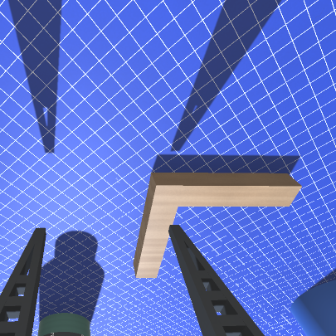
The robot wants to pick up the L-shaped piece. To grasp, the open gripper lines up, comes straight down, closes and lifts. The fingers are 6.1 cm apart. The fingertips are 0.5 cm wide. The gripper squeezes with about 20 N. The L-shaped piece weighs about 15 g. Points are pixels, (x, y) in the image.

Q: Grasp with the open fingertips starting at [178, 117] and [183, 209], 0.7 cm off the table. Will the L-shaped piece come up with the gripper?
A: Yes.
